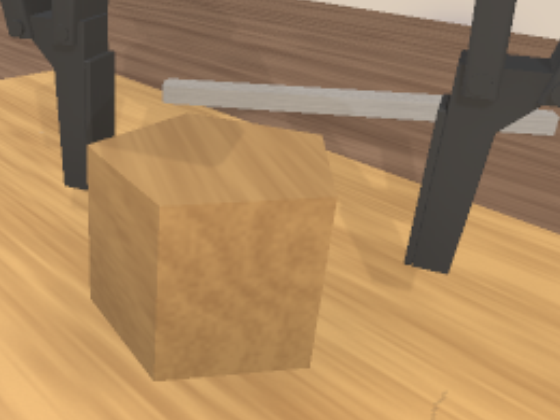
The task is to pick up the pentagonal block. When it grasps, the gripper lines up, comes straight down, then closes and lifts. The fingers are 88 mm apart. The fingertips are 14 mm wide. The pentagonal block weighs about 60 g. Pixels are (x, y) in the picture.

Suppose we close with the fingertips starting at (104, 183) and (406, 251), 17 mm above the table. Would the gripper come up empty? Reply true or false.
false
